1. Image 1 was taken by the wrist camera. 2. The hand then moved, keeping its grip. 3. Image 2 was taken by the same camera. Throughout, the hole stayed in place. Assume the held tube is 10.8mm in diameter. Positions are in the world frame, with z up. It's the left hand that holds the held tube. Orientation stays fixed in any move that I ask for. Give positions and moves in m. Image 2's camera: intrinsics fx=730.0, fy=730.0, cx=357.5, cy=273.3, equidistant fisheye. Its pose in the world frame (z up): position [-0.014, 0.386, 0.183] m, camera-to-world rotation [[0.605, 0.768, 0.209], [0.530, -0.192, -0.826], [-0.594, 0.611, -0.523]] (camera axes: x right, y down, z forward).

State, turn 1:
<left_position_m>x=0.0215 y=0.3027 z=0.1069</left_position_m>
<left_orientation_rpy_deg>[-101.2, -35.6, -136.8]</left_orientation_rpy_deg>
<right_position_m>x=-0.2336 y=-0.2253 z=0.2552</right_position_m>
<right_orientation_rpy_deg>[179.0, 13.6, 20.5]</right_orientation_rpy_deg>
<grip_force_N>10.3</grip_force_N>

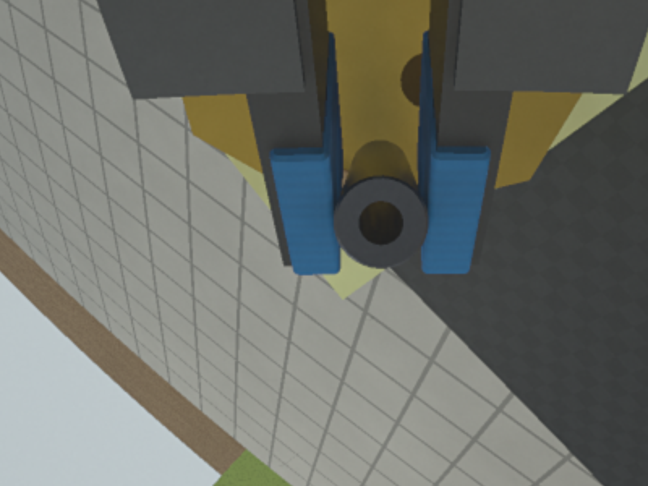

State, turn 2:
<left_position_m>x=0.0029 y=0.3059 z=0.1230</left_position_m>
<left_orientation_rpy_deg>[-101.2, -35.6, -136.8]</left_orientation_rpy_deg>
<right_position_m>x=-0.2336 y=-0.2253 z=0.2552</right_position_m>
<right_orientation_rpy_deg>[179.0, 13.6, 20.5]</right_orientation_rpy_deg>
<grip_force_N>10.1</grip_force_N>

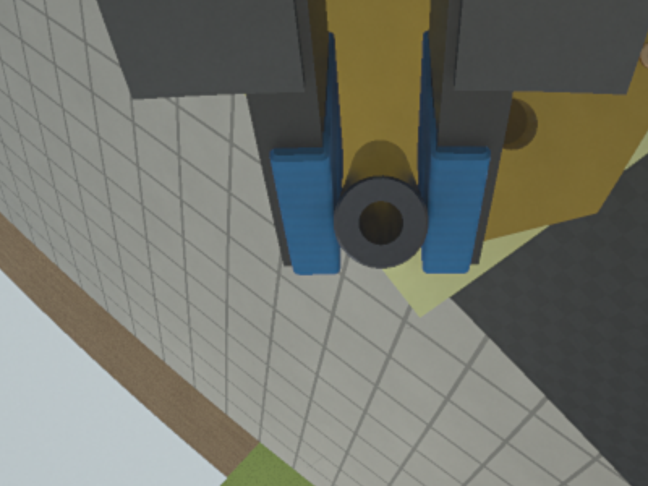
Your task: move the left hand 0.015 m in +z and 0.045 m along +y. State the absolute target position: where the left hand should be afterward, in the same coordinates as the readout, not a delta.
x=0.0029 y=0.3509 z=0.1380
